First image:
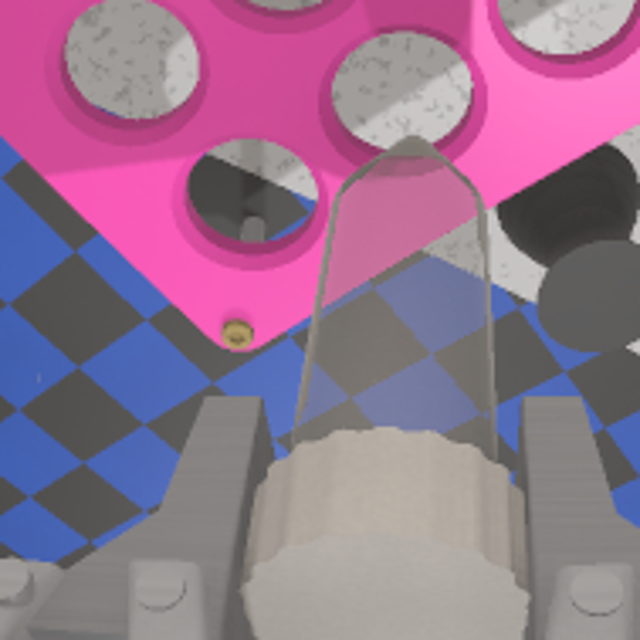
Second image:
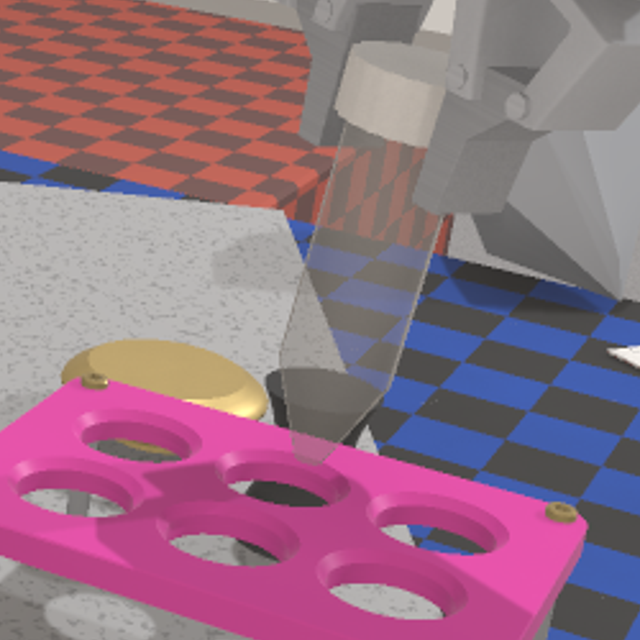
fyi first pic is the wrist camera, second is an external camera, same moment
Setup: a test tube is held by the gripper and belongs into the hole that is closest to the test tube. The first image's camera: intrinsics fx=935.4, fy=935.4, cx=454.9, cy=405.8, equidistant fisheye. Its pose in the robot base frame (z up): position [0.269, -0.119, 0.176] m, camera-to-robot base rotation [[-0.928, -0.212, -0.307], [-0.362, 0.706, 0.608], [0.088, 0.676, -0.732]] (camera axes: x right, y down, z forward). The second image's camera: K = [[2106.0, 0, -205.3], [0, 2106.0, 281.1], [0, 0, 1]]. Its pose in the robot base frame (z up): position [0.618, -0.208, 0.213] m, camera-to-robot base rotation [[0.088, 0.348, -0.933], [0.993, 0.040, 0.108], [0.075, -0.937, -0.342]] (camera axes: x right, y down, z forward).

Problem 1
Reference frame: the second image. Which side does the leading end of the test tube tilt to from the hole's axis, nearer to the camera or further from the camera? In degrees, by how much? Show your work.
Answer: If it were straight, the test tube would be seen about 67° from end-on
It's seen about 66° from end-on
Its tail end leans 67 - 66 = 1° nearer to the camera, so its leading end points further from the camera
Final answer: 1° further

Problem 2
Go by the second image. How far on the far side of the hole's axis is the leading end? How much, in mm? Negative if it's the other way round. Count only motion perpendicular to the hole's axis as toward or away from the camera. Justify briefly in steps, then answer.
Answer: The second image: leading end at x=307, y=458, hole at x=282, y=477
The first image: leading end at x=413, y=150, hole at x=403, y=103
Let g be the gap along the axis, d the offset away from the second image's camera, and s the offset to the right in the second image
s ≈ 4.4 mm
In the second image it looks 4.7 mm out along the axis: 0.92 g + 0.4 d = 4.7
In the first image it looks 0.9 mm across the axis (right is positive): 0.69 d - 0.72 s = 0.9
Solving: g = 2.5 mm, d = 5.9 mm
Final answer: 5.9

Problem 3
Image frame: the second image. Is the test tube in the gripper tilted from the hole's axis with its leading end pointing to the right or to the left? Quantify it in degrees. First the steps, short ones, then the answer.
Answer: Leading end at x=307, y=458
50 mm back along its center line: x=375, y=233
If it were straight, that would be at x=348, y=226
The difference has a component of 27.9 px to the right
At about 5.3 px/mm, that's 27.9 / 5.3 = 5.3 mm
Its tail end leans asin(5.3 / 50) = 6° that way, so its leading end points to the left
Final answer: 6° left

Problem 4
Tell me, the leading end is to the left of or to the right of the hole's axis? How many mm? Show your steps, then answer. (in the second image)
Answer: Leading end at x=307, y=458, hole at x=282, y=477
Gap along the axis ≈ 2.5 mm
Pushed straight in, it lands at x=305, y=469
Its miss has a component of 22.2 px to the right
Scale that way ≈ 5.07 px/mm
Offset = 22.2 / 5.07 = 4.4 mm
Final answer: 4.4 mm right

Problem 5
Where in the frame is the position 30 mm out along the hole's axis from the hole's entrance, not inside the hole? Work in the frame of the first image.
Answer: x=412, y=195

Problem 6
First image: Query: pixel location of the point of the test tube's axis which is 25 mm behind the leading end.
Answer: x=407, y=241

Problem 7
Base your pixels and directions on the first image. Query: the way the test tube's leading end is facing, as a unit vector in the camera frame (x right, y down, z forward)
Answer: [0.00, -0.72, 0.69]

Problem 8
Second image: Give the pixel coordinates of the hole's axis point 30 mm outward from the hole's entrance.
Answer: x=305, y=339

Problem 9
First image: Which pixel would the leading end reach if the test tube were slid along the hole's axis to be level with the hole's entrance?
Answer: x=412, y=143

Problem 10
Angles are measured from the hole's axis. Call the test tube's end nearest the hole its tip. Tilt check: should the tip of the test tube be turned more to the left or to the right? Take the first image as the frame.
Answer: left

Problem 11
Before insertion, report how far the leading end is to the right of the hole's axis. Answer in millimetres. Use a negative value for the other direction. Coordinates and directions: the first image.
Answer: 0.8

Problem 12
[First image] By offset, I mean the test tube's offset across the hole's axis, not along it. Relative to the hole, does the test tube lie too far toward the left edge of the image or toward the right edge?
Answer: It lies too far toward the right edge.
